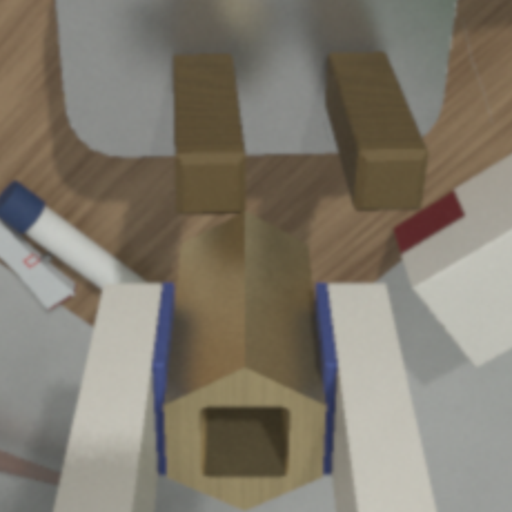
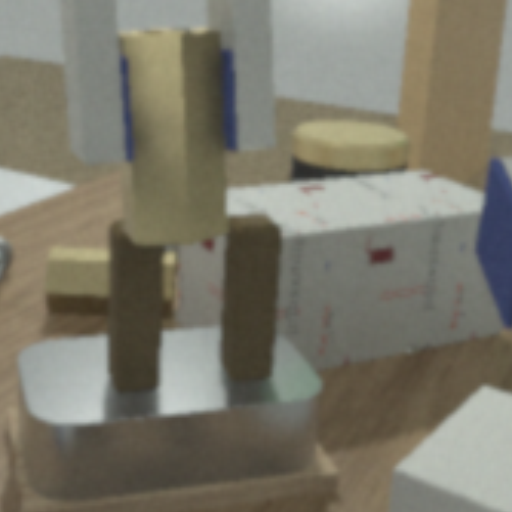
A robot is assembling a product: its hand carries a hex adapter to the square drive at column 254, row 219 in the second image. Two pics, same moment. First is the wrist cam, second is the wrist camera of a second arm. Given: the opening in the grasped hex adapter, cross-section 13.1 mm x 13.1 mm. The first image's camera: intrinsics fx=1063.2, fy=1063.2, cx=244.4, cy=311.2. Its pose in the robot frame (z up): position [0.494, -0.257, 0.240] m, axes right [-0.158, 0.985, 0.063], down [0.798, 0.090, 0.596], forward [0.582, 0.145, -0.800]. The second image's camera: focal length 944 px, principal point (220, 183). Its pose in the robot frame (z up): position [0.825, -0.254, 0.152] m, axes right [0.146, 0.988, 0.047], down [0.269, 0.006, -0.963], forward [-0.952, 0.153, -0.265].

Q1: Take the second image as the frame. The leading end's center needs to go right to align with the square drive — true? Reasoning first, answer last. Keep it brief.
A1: Leading end at (175, 232), square drive at (254, 219)
Gap along the axis ≈ 3.1 mm
Pushed straight on, it lands at (175, 244)
Its miss has a component of 77.7 px left
Scale that way ≈ 3.83 px/mm
Offset = 77.7 / 3.83 = 20.3 mm
Answer: yes

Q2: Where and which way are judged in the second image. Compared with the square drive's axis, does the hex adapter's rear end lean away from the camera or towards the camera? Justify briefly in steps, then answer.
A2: If it were straight, the hex adapter would be seen about 72° from end-on
It's seen about 75° from end-on
Its rear end leans 75 - 72 = 3° away from the camera, so its leading end points towards the camera
Answer: away

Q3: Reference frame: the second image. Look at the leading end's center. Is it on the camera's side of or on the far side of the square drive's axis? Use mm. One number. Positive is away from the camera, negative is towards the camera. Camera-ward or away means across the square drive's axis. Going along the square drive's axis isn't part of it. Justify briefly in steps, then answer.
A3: The second image: leading end at (175, 232), square drive at (254, 219)
The first image: leading end at (244, 275), square drive at (391, 184)
Let g be the gap along the axis, d the offset away from the second image's camera, and s the offset to the right in the second image
s ≈ -20.3 mm
In the second image it looks -4.5 mm out along the axis: 0.95 g + 0.3 d + 0.01 s = -4.5
In the first image it looks 6.5 mm out along the axis: 0.53 g - 0.66 d + 0.54 s = 6.5
Solving: g = 3.1 mm, d = -24.0 mm
Answer: -24.0

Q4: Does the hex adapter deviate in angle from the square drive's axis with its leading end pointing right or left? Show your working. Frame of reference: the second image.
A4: Leading end at (175, 232)
30 mm back along its center line: (169, 112)
If it were straight, that would be at (179, 113)
The difference has a component of 10.8 px left
At about 4.16 px/mm, that's 10.8 / 4.16 = 2.6 mm
Its rear end leans asin(2.6 / 30) = 5° that way, so its leading end points right
Answer: right

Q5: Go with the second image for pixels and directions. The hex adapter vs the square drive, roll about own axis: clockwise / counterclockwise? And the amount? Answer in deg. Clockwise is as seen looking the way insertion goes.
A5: counterclockwise, 1°
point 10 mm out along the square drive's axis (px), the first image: (402, 213)
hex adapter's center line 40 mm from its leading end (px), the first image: (244, 404)
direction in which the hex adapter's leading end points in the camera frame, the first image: [0.00, -0.53, 0.85]
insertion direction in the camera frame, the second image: [-0.05, 0.96, 0.27]
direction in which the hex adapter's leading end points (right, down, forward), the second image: [0.04, 0.98, 0.20]
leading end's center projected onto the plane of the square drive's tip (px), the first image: (243, 265)
